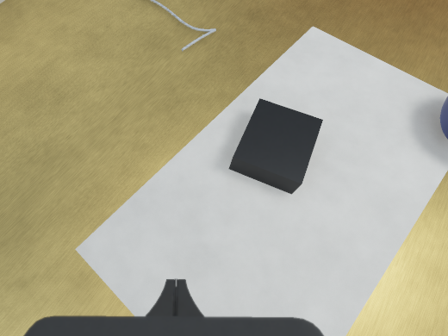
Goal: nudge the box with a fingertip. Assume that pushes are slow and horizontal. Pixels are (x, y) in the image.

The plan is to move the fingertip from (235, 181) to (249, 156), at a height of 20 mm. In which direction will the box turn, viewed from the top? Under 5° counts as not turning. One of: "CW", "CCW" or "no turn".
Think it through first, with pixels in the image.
In the image, it goes mostly up.
The center of mass is at (275, 144).
The push's line passes left of the center of mass.
Pushing up, left of the center of mass, turns it clockwise.
Answer: CW
